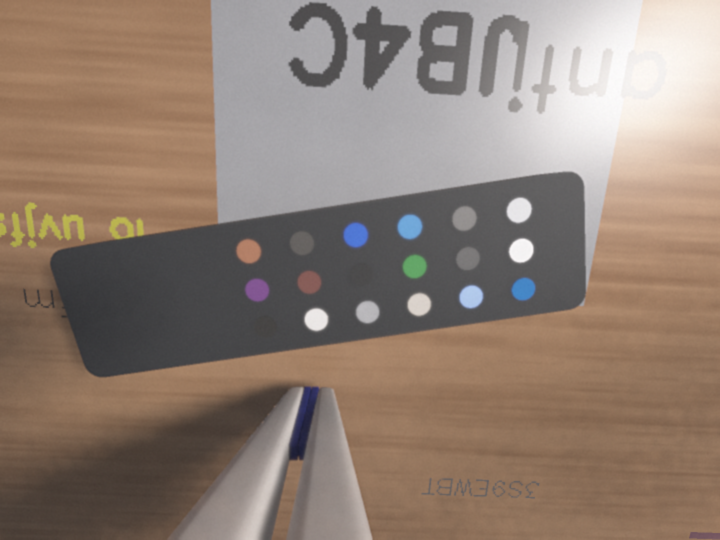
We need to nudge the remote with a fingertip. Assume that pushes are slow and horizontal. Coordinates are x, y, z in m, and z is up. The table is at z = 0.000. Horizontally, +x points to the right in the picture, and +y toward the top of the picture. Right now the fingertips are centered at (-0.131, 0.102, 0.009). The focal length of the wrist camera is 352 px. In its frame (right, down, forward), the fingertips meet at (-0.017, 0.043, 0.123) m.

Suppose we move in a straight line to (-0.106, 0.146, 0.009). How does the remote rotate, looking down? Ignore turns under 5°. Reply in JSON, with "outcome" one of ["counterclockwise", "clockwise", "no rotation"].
{"outcome": "counterclockwise"}

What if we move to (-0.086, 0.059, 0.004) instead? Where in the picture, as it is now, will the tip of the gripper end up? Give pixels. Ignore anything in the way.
(432, 483)
